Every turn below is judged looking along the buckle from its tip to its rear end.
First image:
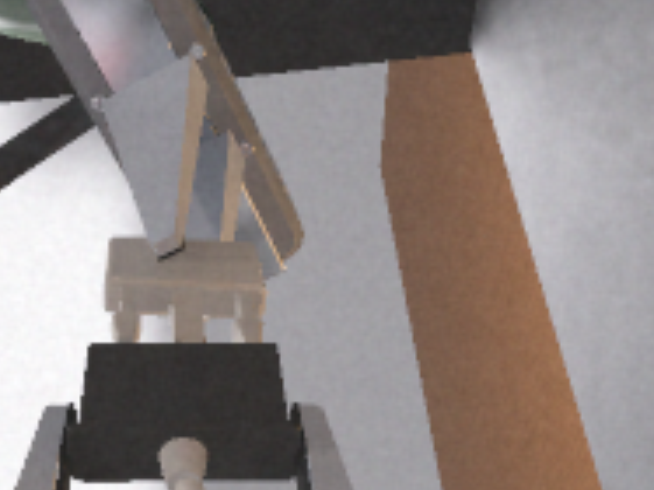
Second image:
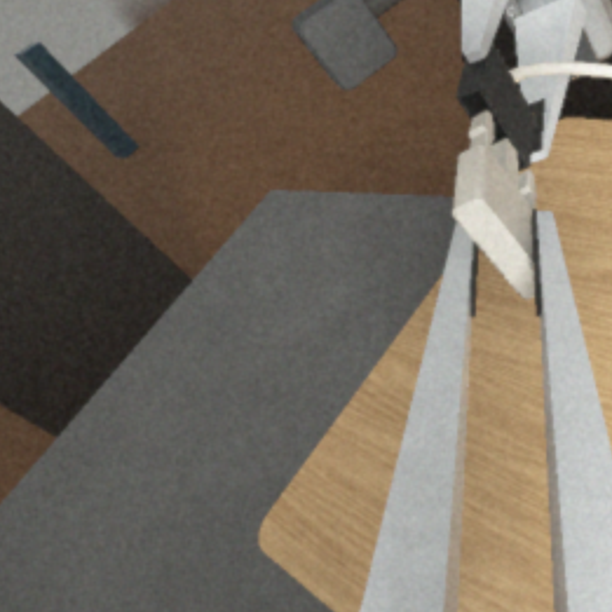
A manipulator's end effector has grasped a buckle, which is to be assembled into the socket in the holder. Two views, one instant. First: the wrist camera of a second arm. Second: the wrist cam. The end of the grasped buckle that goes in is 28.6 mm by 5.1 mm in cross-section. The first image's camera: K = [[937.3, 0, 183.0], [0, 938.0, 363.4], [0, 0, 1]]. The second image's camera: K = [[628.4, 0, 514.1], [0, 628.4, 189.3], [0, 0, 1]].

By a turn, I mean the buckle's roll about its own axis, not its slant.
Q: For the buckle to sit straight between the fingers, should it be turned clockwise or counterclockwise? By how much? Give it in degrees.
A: 31° counterclockwise
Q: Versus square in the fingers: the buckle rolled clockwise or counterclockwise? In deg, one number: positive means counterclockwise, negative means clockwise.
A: -31
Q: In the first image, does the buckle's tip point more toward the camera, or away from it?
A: toward
